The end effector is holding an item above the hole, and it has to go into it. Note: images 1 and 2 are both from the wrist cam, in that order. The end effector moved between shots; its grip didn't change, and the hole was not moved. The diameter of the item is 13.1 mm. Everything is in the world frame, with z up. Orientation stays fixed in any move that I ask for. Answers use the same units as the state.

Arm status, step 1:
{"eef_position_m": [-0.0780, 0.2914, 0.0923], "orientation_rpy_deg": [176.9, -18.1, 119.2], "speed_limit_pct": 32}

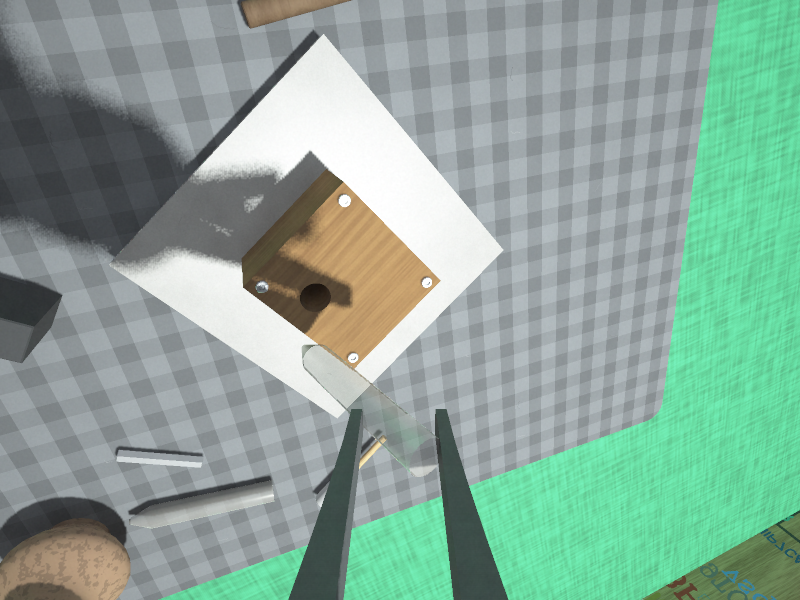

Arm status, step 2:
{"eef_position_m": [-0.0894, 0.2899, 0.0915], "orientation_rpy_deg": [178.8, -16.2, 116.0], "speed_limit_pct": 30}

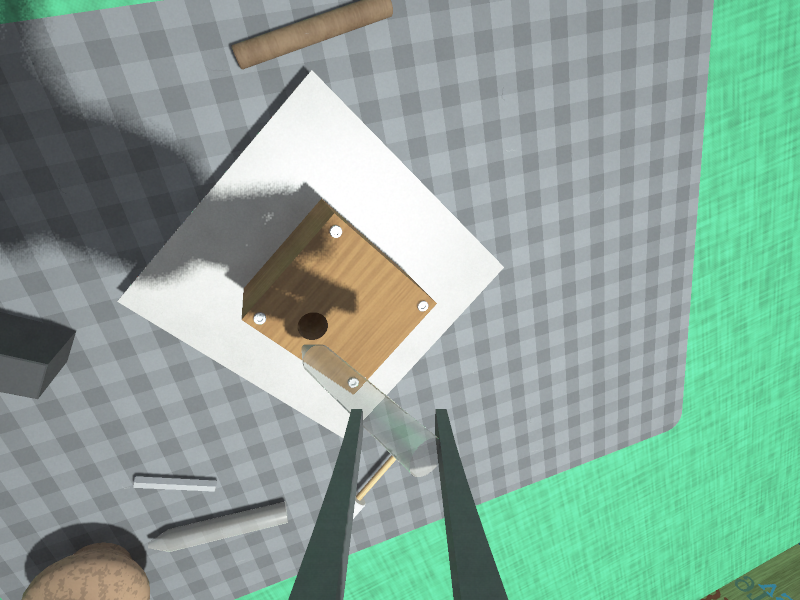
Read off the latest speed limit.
30%
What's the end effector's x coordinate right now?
-0.0894 m
